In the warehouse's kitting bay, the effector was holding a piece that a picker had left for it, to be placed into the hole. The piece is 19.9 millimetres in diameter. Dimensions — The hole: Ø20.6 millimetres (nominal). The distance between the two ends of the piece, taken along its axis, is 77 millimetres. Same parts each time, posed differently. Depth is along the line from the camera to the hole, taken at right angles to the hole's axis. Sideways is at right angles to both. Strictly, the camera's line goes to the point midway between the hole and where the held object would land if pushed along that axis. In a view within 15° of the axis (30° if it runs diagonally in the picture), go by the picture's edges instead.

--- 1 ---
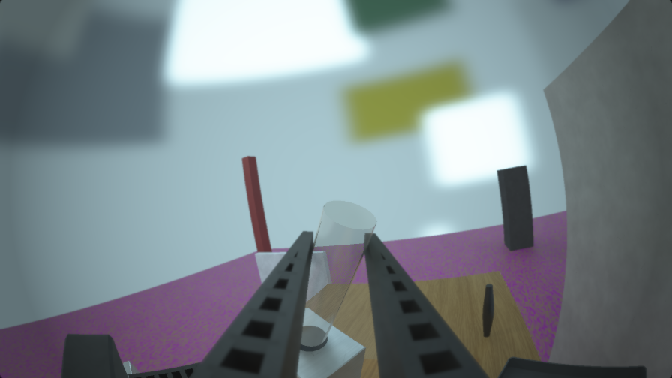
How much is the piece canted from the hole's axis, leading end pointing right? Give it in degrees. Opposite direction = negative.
-12
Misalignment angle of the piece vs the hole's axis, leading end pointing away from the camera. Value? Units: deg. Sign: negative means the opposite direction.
11
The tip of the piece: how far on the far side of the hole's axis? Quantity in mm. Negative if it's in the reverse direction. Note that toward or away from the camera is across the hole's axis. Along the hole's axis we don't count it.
-0.2

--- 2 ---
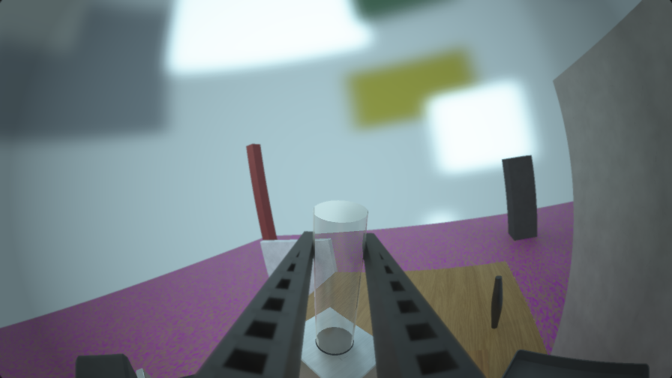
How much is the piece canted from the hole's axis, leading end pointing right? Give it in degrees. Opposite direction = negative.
0
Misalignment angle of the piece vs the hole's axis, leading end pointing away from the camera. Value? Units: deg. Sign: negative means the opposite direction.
3
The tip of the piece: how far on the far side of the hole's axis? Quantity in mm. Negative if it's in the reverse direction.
0.0

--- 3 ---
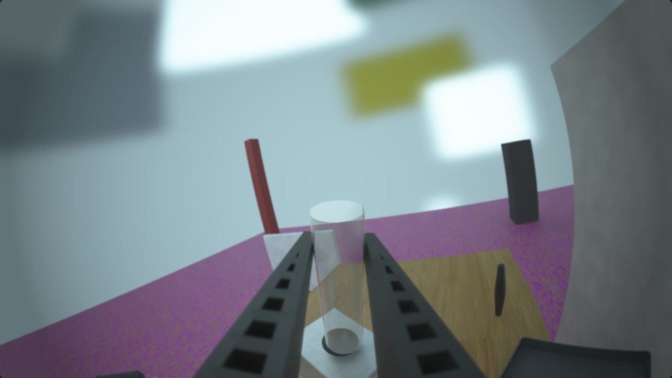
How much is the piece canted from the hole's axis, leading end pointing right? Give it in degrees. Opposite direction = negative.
2
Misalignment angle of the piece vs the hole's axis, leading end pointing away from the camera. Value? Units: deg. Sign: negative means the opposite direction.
0
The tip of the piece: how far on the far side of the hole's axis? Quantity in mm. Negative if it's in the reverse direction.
-2.3

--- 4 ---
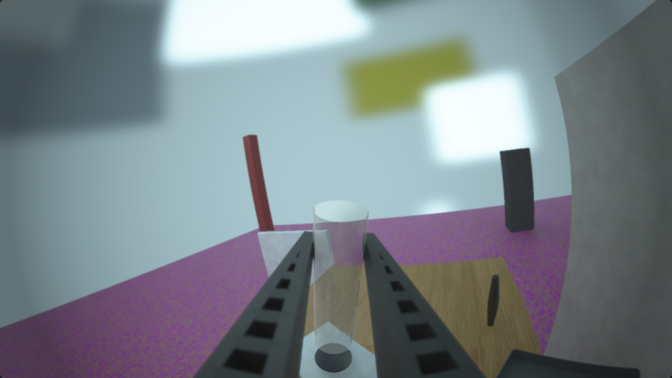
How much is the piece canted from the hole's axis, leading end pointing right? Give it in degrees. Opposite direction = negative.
-1
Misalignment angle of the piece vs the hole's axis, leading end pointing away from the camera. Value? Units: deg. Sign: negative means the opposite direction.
0
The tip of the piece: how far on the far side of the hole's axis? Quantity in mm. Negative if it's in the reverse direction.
5.0

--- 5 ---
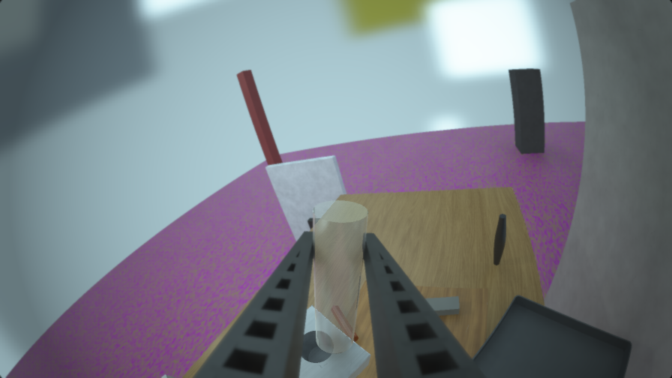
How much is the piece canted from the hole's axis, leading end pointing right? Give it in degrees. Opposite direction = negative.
-13
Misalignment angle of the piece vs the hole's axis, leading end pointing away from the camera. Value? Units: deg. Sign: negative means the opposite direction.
-16

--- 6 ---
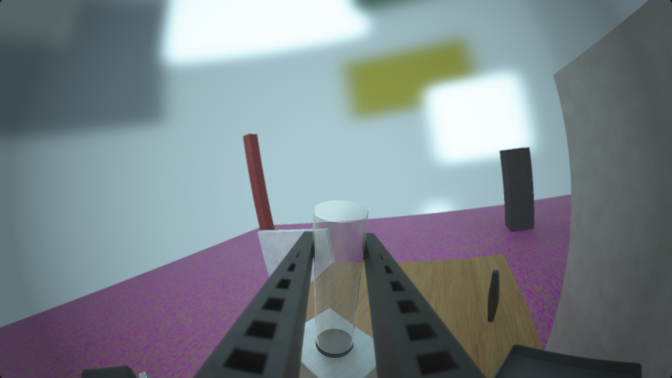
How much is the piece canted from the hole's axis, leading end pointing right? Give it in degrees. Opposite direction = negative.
0
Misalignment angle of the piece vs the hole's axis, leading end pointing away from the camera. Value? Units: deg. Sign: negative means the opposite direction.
0
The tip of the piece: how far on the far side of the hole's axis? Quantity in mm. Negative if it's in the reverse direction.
0.0
